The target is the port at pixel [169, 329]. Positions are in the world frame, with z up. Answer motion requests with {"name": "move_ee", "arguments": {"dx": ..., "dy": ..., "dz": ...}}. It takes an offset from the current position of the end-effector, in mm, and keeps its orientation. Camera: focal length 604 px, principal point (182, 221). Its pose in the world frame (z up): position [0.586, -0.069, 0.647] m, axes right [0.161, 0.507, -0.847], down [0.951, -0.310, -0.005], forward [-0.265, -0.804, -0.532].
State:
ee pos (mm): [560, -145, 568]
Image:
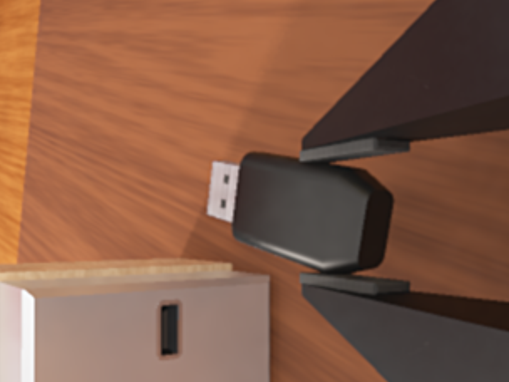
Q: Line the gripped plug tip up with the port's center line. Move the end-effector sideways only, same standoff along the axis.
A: {"name": "move_ee", "arguments": {"dx": 33, "dy": -11, "dz": 0}}
